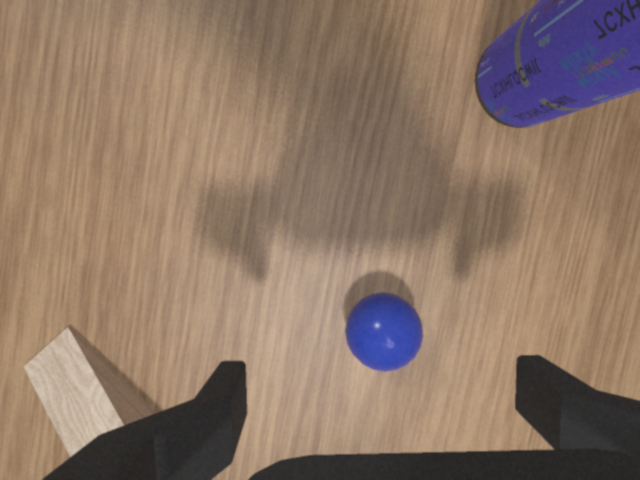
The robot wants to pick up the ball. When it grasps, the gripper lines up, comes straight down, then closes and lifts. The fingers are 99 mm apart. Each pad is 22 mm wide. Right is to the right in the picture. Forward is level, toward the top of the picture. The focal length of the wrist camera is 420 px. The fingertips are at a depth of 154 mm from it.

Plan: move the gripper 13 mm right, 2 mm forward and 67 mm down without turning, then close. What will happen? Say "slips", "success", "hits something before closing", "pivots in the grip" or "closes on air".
success
